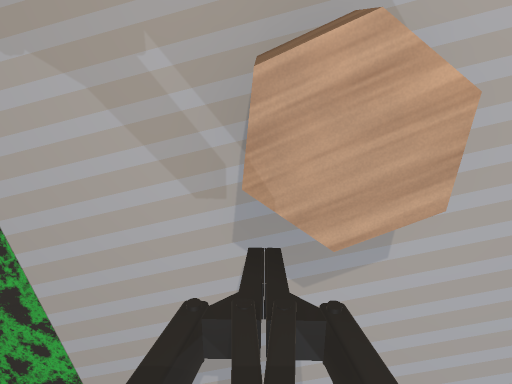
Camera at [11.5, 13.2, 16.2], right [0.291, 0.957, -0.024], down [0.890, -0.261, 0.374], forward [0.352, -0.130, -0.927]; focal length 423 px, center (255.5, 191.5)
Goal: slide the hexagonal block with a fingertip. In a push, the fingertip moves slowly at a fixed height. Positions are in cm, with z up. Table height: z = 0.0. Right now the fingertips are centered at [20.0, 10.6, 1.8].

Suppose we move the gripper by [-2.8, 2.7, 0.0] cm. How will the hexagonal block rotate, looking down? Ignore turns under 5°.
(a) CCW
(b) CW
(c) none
c

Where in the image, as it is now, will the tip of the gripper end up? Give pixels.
[314, 180]

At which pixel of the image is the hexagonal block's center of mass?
[344, 128]

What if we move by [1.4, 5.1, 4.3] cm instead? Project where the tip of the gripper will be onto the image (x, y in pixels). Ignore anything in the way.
[445, 340]

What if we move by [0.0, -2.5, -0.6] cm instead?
[206, 271]

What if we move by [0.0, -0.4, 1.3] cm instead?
[253, 285]

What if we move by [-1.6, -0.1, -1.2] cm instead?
[250, 216]
